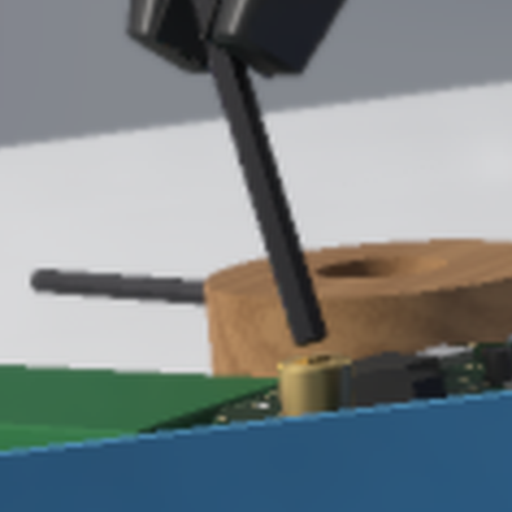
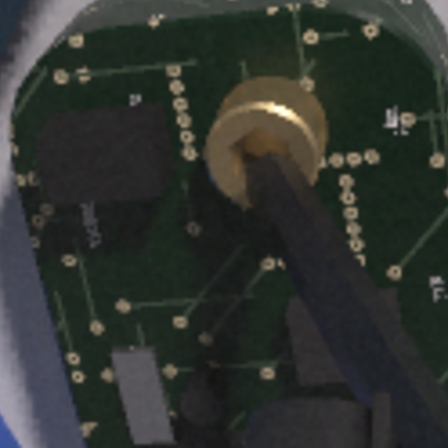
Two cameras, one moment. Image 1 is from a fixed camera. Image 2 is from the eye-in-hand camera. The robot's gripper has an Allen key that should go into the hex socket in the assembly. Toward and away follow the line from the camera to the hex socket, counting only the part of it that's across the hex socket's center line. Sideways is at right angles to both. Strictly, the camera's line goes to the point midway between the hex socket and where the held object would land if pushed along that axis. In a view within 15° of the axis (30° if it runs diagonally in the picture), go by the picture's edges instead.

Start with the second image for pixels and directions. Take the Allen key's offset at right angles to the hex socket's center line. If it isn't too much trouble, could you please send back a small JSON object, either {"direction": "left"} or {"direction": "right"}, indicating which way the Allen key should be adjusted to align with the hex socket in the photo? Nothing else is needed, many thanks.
{"direction": "left"}

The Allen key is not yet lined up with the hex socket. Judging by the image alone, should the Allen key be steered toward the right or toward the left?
Toward the left

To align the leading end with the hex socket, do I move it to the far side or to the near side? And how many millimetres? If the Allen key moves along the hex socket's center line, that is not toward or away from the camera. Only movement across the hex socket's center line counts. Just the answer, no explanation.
Near side, 0.2 mm

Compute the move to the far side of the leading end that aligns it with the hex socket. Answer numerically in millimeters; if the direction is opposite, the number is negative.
-0.2

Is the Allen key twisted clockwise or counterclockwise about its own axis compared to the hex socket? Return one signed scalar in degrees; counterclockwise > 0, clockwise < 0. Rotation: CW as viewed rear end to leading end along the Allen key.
-6.7

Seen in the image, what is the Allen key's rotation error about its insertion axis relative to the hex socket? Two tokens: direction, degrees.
clockwise 6.7

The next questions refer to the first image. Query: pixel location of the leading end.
[312, 343]

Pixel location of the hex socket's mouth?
[314, 360]

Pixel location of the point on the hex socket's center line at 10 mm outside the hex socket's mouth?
[308, 281]

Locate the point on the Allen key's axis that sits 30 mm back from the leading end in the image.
[243, 117]

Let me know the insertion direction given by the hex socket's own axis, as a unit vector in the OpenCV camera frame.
[0.07, 0.97, 0.21]

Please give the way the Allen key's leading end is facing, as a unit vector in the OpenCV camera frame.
[0.29, 0.95, -0.08]

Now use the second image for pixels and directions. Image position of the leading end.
[270, 177]

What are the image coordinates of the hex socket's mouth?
[261, 159]

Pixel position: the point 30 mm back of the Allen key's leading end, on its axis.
[386, 374]

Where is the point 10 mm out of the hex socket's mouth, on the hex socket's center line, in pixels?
[243, 212]

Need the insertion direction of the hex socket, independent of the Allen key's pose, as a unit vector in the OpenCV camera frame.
[0.00, -0.29, 0.96]

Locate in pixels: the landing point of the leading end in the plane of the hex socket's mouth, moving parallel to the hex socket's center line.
[273, 166]

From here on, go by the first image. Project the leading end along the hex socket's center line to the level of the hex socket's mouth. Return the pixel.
[313, 358]
